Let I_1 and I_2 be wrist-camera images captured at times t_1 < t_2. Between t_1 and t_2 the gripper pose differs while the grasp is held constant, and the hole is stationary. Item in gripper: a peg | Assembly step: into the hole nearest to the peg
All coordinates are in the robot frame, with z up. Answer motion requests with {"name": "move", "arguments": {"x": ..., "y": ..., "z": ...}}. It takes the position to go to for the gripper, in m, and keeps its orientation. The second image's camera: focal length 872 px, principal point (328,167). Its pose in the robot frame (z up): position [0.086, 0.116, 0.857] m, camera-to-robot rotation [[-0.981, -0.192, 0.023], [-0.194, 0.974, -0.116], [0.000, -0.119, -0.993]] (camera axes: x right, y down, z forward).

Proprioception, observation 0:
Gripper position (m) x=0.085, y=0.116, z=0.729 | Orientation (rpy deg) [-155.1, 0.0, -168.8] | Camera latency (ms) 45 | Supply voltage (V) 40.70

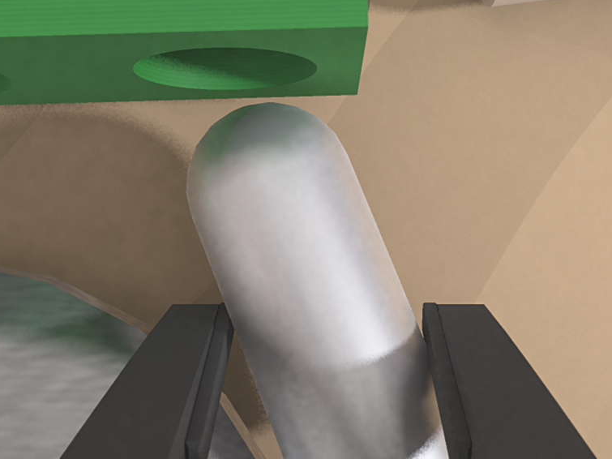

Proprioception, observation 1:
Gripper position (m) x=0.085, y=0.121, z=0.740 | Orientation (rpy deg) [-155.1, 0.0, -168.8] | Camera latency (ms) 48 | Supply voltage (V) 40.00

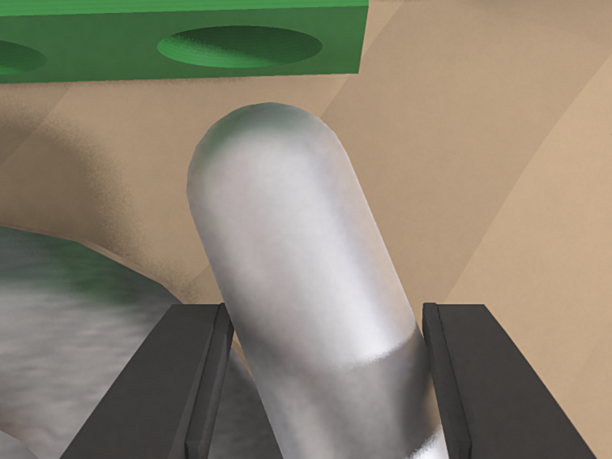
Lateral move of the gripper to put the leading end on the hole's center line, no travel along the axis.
{"name": "move", "arguments": {"x": 0.085, "y": 0.121, "z": 0.738}}
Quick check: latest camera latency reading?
48 ms
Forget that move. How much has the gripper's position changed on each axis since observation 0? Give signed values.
x=0.000, y=0.005, z=0.011
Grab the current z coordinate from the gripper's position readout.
0.740
